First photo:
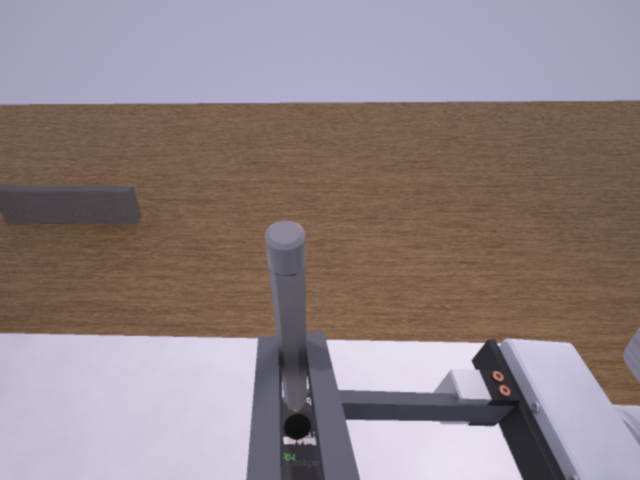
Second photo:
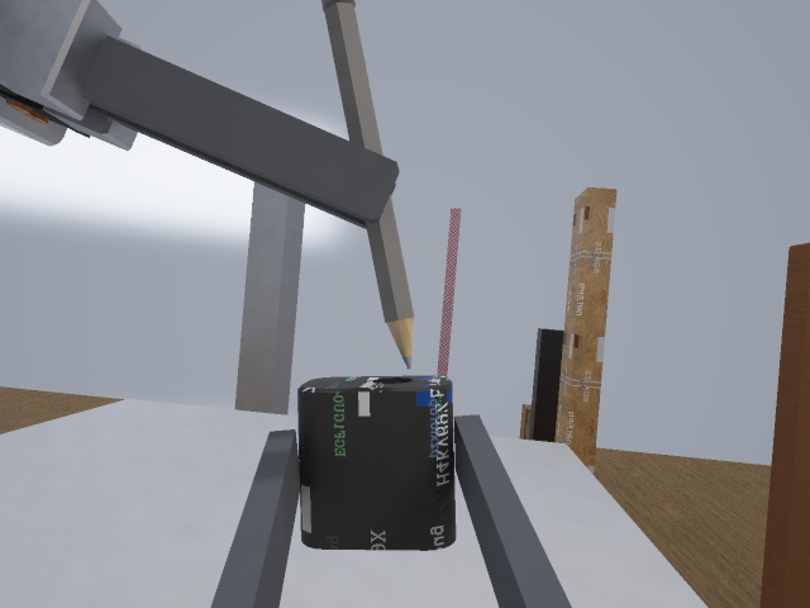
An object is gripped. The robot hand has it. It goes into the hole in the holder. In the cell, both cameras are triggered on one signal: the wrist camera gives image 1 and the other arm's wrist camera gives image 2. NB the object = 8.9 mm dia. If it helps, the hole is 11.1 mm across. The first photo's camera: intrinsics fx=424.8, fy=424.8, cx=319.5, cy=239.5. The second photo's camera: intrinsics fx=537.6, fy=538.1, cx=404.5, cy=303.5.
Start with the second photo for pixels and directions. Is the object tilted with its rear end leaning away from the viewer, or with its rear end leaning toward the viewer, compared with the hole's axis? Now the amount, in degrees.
toward, 1°
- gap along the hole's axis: 3.1 mm
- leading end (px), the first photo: [296, 411]
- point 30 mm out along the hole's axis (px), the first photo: [293, 384]
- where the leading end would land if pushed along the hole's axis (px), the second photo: [409, 380]
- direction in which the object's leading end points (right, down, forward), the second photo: [0.19, 0.98, 0.02]
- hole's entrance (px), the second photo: [392, 380]
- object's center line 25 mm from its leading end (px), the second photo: [391, 277]
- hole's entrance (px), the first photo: [297, 426]
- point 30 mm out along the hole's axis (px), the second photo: [389, 269]
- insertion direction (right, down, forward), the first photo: [0.01, 0.78, 0.63]
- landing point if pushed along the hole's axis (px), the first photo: [296, 415]
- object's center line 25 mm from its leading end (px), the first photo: [294, 386]
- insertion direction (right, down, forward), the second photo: [0.03, 1.00, 0.00]
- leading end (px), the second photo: [409, 368]
